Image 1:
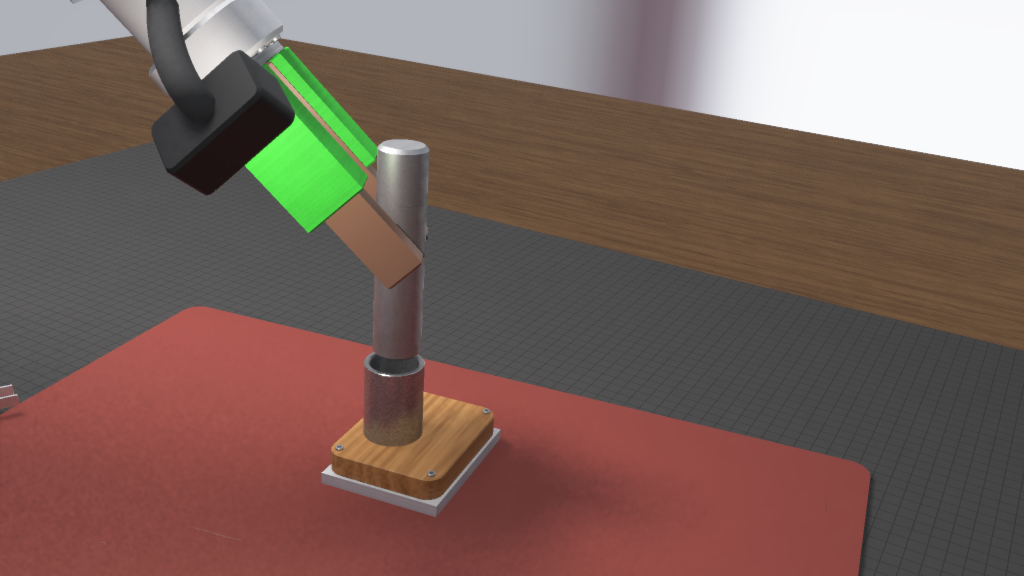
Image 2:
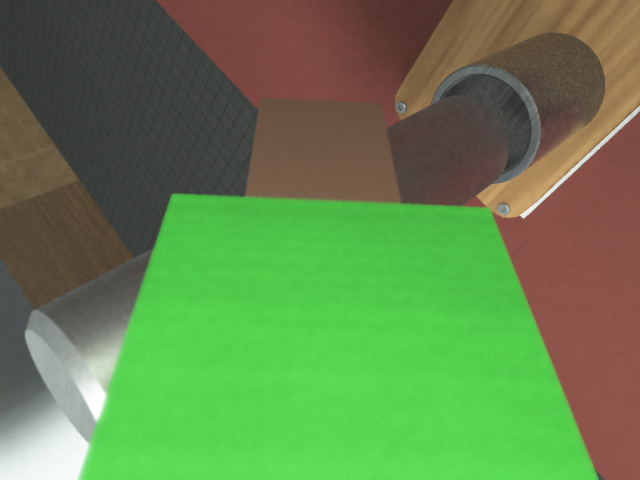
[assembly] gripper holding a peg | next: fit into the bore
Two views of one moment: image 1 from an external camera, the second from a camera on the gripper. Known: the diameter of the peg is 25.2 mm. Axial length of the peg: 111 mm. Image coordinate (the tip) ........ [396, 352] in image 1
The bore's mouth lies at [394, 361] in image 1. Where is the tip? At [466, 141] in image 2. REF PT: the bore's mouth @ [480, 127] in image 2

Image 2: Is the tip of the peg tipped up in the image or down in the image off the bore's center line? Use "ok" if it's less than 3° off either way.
ok
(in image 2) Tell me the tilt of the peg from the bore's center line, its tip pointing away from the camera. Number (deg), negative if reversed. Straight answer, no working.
-2
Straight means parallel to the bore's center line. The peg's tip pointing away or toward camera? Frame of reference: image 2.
toward
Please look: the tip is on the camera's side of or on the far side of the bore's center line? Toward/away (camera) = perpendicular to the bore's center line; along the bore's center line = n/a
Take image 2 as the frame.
far side
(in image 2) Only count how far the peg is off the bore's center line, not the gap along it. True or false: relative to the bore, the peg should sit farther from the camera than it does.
False
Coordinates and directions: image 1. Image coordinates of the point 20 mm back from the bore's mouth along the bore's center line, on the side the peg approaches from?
[395, 326]
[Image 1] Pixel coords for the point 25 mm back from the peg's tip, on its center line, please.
[398, 307]
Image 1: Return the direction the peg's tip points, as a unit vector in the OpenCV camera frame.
[-0.07, 0.93, 0.36]
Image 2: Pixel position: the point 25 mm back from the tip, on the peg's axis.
[409, 177]
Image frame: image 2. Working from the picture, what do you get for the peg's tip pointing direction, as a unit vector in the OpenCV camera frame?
[0.69, -0.43, 0.59]
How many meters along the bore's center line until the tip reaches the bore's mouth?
0.004 m
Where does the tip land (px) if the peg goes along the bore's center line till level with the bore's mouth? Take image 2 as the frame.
[474, 137]
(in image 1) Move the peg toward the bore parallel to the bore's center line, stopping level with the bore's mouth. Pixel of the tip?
[396, 358]
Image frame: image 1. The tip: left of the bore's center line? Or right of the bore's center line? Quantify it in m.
0.001 m right
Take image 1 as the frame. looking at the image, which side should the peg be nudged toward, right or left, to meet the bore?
left
